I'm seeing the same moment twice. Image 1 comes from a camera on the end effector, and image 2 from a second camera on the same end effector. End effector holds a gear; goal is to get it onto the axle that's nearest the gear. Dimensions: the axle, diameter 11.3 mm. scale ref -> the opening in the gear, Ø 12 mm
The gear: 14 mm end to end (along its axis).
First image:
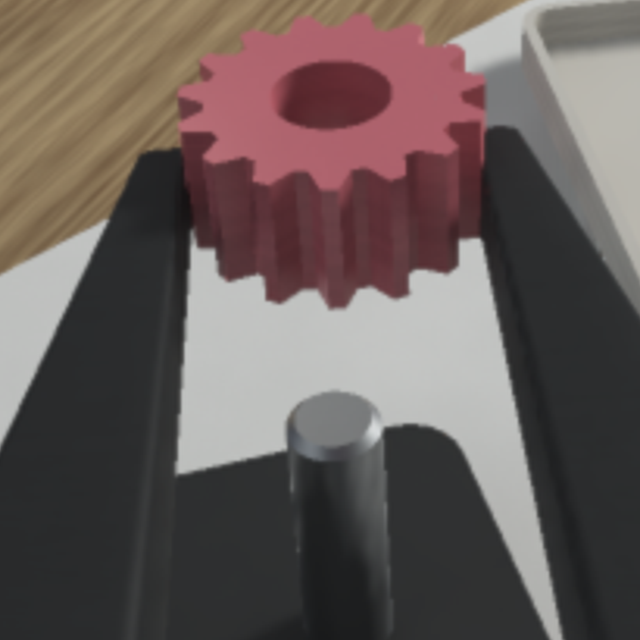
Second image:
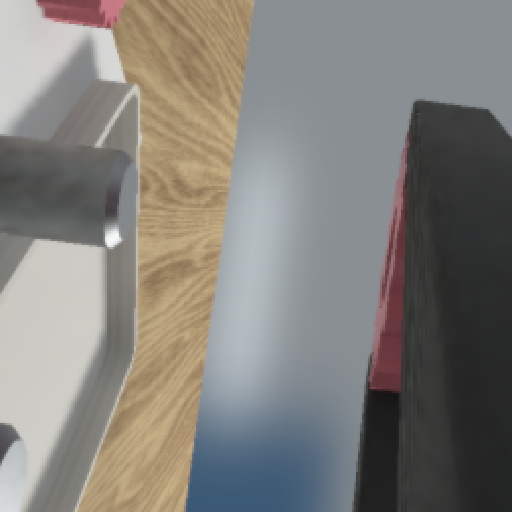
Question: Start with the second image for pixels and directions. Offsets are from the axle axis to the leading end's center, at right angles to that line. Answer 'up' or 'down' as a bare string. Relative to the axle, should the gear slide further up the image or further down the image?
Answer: up
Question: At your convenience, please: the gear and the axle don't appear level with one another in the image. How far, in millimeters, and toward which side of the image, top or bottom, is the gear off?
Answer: Toward the bottom, 2.6 mm
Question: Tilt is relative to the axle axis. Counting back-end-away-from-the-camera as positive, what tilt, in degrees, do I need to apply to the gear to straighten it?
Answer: 2 degrees
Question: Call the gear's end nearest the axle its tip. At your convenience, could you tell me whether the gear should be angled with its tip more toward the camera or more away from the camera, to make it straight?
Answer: Toward
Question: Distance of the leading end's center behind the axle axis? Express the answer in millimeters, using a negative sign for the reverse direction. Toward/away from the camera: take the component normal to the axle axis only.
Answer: -0.3
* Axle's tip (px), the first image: (333, 418)
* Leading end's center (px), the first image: (338, 209)
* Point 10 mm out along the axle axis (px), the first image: (328, 352)
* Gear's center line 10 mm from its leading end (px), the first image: (333, 129)
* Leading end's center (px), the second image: (388, 257)
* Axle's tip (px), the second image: (128, 200)
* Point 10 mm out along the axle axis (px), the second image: (214, 211)
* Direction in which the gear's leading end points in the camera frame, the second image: [-0.99, -0.15, -0.02]
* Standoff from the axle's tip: 30.7 mm
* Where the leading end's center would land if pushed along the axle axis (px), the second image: (124, 223)
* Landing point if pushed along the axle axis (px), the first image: (352, 426)
